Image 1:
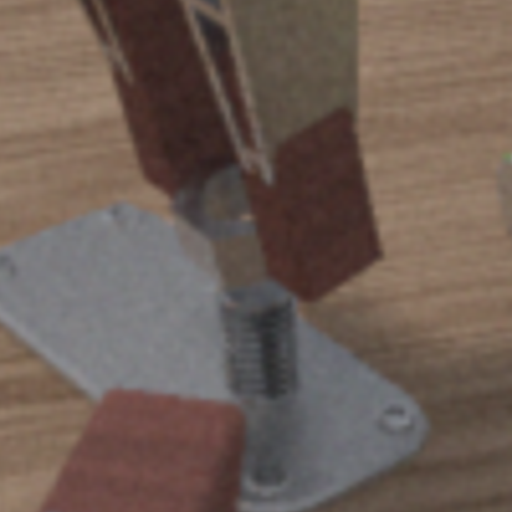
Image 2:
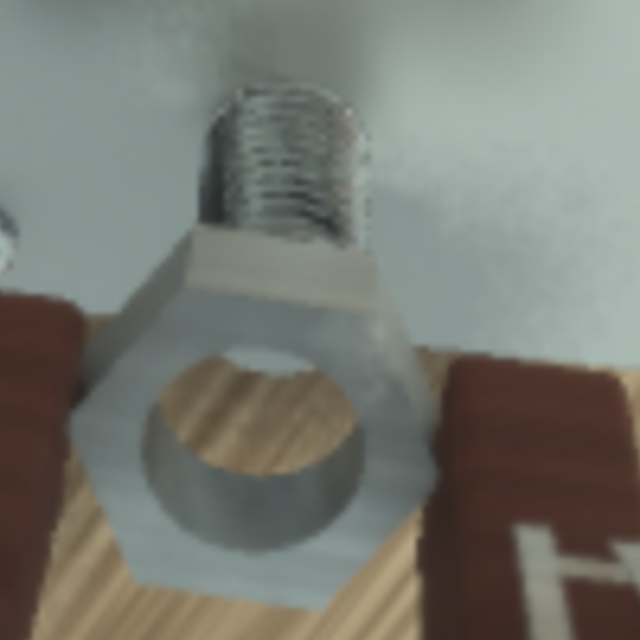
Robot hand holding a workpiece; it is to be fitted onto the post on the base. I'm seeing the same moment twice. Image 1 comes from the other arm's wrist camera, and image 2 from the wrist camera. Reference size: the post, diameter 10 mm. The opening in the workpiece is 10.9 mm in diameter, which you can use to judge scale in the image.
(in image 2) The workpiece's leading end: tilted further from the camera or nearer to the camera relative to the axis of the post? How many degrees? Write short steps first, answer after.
If it were straight, the workpiece would be seen about 36° from end-on
It's seen about 24° from end-on
Its back end leans 36 - 24 = 12° nearer to the camera, so its leading end points further from the camera
Answer: 12° further
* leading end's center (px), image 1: (257, 242)
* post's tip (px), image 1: (256, 284)
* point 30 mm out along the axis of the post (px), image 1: (243, 77)
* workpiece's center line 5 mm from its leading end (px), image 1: (249, 212)
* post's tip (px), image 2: (279, 305)
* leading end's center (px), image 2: (260, 379)
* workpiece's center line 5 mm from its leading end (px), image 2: (256, 421)
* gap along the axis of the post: 6.8 mm
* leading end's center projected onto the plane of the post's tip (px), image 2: (265, 304)
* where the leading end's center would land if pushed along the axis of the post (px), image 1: (260, 287)
